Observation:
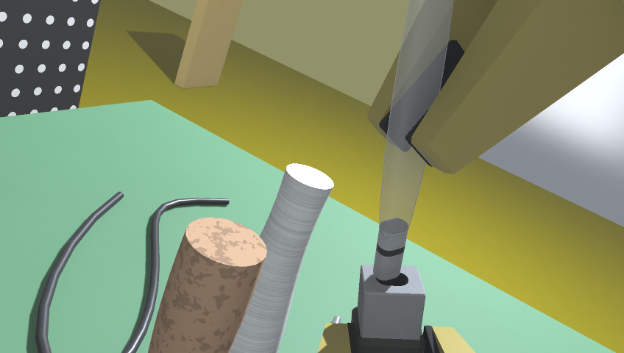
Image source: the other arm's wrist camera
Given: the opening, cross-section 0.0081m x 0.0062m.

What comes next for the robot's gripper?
Swing the grasped fitting's rear end 2.8 degrees to the left and 10.5 degrees away from the viewer, pivoting on its tip. Twist it 25.7 degrees clockwise, as seen from its rear end. Move the grasped fitting 1.7 mm to the right and 1.4 mm toward the viewer. Then push it straight in.
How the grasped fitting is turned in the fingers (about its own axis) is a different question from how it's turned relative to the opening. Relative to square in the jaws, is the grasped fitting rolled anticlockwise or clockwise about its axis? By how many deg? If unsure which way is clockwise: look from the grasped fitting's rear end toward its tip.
clockwise, 0.7 degrees
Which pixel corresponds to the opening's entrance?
[392, 278]
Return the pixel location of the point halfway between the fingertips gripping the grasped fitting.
[404, 145]
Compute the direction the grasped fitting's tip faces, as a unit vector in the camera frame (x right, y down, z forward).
[-0.04, 0.84, 0.54]
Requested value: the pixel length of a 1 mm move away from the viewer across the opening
2.0
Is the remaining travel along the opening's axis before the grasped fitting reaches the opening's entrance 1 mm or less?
yes
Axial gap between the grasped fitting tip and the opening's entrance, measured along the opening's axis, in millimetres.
0.7 mm
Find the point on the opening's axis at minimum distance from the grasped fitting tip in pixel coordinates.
[392, 276]
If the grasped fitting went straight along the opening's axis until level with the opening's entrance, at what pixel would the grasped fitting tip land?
[386, 274]
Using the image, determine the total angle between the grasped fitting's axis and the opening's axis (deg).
10.8 degrees
